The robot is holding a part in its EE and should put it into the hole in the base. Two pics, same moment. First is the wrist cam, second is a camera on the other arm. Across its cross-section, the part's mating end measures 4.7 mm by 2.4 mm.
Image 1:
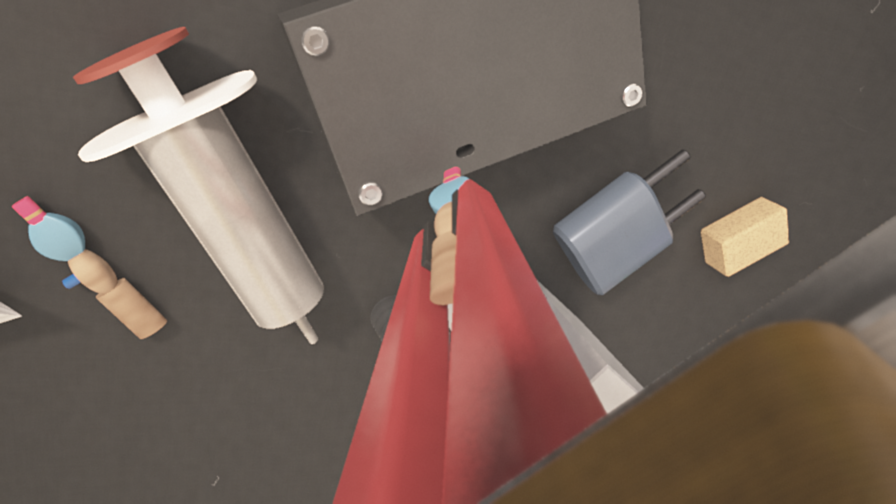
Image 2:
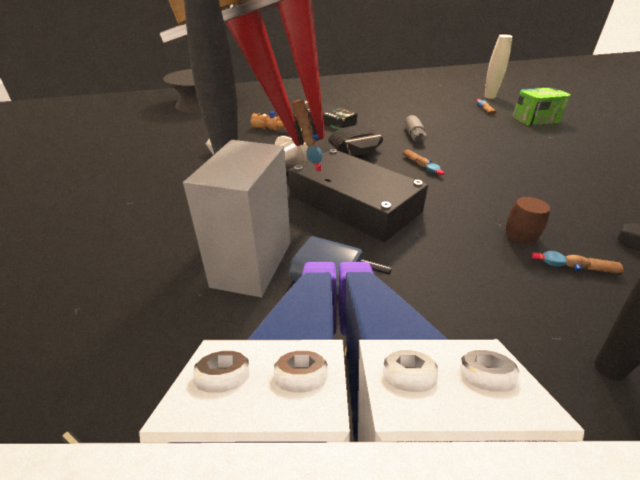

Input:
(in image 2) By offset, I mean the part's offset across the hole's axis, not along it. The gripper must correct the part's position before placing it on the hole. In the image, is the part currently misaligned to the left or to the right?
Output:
To the left
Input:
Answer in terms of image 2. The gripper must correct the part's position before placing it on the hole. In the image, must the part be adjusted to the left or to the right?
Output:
To the right
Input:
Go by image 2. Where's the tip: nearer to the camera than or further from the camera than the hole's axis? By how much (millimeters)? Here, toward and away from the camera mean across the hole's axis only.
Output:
further, 3.0 mm
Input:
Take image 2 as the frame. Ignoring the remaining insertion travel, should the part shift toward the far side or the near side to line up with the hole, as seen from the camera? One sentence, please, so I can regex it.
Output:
It should shift toward the near side.
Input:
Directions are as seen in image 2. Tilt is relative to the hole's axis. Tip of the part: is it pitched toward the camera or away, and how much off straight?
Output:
Toward, 11°
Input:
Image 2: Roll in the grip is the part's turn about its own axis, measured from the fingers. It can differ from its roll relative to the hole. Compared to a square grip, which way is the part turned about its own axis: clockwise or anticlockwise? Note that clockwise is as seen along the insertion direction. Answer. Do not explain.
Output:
clockwise
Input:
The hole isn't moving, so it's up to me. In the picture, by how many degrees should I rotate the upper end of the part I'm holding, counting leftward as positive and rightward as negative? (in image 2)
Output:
-17°
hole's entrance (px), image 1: [465, 151]
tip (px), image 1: [452, 172]
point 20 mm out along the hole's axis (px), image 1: [493, 174]
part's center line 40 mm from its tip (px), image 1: [452, 263]
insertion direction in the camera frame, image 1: [-0.30, -0.44, 0.85]
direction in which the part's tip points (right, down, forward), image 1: [0.01, -0.59, 0.81]
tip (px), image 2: [319, 170]
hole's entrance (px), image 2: [327, 180]
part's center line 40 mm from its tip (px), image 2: [301, 115]
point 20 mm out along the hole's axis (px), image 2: [328, 154]
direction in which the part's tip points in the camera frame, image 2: [0.28, 0.86, 0.42]
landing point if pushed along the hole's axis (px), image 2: [319, 178]
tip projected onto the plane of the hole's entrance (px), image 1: [445, 165]
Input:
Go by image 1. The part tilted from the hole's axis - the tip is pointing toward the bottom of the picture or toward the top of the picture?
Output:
up
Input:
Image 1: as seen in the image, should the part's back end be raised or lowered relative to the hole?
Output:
it should be raised.
